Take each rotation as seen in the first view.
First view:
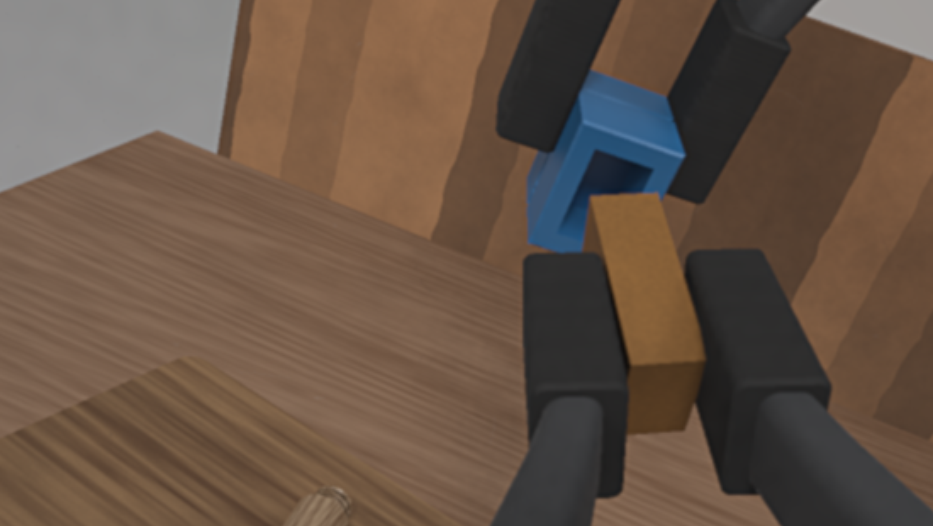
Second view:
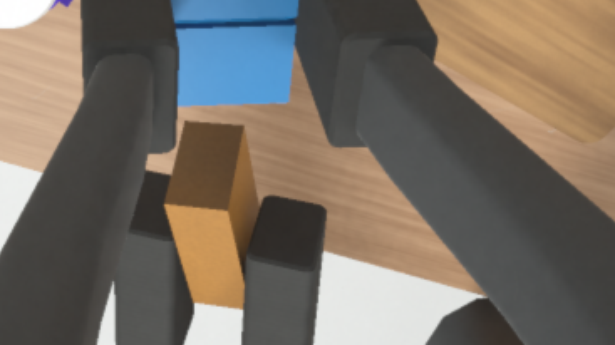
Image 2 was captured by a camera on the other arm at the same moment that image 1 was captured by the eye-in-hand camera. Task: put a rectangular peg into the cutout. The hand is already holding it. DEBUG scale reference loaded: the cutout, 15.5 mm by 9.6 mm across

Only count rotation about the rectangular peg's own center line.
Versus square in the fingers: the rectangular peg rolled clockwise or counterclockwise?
clockwise

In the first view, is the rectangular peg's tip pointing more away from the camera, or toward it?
away
